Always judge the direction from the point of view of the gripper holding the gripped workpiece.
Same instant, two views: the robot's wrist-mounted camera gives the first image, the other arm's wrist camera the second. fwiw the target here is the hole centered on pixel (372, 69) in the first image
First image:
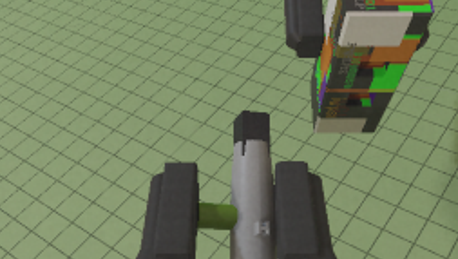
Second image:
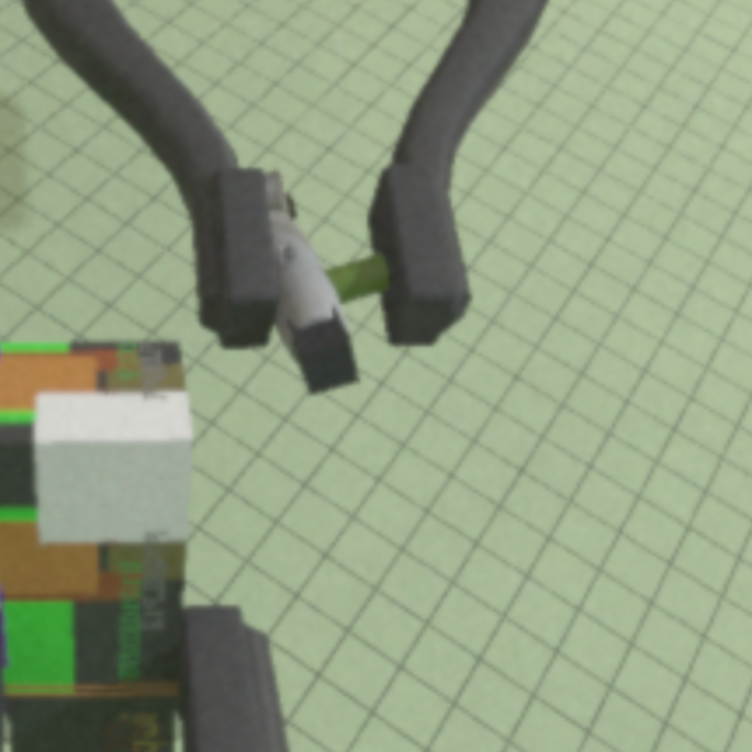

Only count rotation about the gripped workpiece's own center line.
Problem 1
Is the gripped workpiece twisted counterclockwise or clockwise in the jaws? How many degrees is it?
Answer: Clockwise, 17.3°
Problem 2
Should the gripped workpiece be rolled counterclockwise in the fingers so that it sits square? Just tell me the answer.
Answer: Yes
